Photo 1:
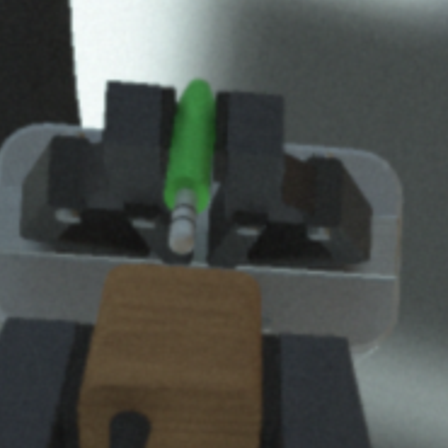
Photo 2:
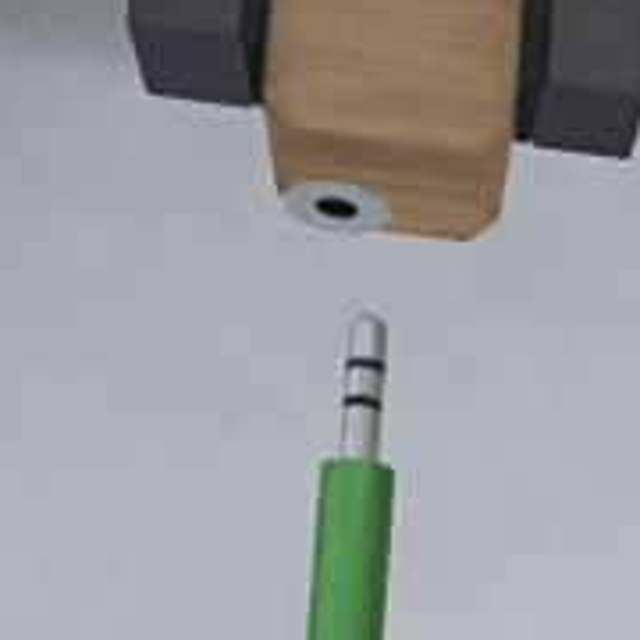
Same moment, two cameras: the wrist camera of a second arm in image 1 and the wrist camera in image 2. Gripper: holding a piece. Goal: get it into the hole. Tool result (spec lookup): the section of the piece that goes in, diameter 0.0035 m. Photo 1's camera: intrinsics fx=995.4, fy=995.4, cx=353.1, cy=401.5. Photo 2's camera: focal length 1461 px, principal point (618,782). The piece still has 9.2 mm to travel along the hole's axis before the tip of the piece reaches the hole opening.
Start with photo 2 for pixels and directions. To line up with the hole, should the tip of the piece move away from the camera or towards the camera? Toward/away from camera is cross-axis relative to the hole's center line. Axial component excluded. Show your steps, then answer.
Photo 2: leading end at (369,320), hole at (336,207)
Photo 1: leading end at (181,245), hole at (150,292)
Let g be the gap along the axis, d the offset away from photo 2's camera, and s the offset to the right in photo 2
s ≈ 3.6 mm
In photo 2 it looks 9.1 mm out along the axis: 0.9 g + 0.45 d - 0.01 s = 9.1
In photo 1 it looks 7.3 mm out along the axis: 0.57 g + 0.81 d + 0.15 s = 7.3
Solving: g = 9.2 mm, d = 1.9 mm
Final answer: towards

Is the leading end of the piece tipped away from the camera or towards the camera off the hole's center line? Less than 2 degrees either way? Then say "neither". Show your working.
Leading end at (369,320)
20 mm back along its center line: (353,535)
If it were straight, that would be at (353,535)
The difference has a component of 0.0 px towards the camera
At about 2.91 px/mm, that's 0.0 / 2.91 = 0.0 mm
Its back end leans asin(0.0 / 20) = 0° that way
Final answer: neither

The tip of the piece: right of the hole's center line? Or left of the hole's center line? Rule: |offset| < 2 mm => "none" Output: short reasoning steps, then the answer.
Leading end at (369,320), hole at (336,207)
Gap along the axis ≈ 9.2 mm
Pushed straight in, it lands at (376,224)
Its miss has a component of 40.9 px right
Scale that way ≈ 11.32 px/mm
Offset = 40.9 / 11.32 = 3.6 mm
Final answer: right
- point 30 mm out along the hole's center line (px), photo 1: (166,186)
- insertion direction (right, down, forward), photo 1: [0.07, 0.64, -0.76]
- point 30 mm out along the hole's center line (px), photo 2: (311,534)
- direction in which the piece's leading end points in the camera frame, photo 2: [0.05, -0.99, 0.11]
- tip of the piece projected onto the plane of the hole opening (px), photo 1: (177,280)
